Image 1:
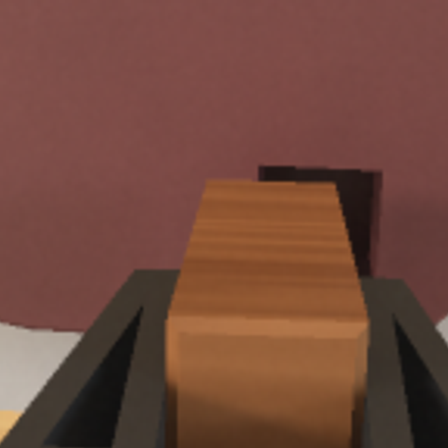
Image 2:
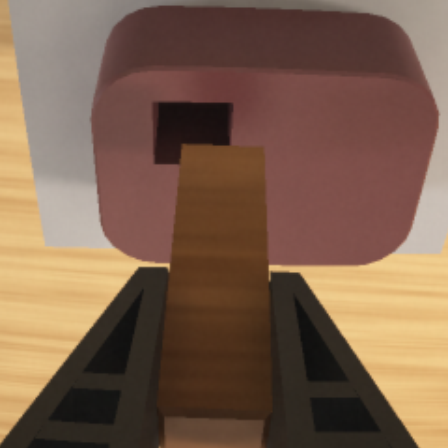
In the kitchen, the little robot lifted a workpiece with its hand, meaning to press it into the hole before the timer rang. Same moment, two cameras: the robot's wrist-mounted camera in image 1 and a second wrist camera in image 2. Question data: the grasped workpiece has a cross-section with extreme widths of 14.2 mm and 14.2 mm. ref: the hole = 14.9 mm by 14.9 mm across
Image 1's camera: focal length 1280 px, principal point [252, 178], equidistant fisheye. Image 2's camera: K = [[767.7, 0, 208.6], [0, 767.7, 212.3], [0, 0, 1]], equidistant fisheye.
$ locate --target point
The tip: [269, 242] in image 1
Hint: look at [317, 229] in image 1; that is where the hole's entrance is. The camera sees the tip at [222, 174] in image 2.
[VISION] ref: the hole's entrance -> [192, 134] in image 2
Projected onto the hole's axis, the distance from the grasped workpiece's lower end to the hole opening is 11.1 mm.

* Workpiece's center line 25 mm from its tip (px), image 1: [267, 302]
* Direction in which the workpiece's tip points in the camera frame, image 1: [0.02, -0.18, 0.98]
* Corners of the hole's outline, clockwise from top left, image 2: [152, 101], [233, 103], [229, 165], [153, 164]
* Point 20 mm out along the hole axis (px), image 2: [189, 205]
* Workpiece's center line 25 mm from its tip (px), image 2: [218, 275]
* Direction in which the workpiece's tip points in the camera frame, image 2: [0.03, -0.66, 0.75]
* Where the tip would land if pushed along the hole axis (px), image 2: [221, 136]
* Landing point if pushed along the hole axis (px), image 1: [272, 223]
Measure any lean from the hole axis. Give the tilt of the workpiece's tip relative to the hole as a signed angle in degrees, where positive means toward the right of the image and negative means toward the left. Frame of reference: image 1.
-2°
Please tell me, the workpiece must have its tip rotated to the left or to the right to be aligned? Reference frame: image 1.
To the right.
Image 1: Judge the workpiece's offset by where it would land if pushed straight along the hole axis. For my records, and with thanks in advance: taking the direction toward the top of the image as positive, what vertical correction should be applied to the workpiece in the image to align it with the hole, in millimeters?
-1 mm
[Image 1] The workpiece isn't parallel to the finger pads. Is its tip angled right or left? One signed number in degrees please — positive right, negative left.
0
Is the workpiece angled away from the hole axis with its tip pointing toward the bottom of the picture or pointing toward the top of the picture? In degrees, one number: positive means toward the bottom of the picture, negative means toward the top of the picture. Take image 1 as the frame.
-1
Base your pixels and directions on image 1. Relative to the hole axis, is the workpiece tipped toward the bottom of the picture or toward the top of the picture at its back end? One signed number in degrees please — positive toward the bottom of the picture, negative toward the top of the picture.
1
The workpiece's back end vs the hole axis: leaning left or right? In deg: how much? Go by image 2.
Left, 2°
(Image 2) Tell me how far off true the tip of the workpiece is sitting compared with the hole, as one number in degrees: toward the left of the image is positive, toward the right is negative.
-2°
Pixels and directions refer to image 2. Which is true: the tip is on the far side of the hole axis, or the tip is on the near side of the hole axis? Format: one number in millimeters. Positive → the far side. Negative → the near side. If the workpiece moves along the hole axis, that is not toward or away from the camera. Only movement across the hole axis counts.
1
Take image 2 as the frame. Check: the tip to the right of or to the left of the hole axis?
Right
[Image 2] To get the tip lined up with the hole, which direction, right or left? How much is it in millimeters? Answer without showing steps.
Left, 6 mm
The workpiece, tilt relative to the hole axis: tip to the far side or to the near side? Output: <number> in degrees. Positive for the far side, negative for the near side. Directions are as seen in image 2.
1
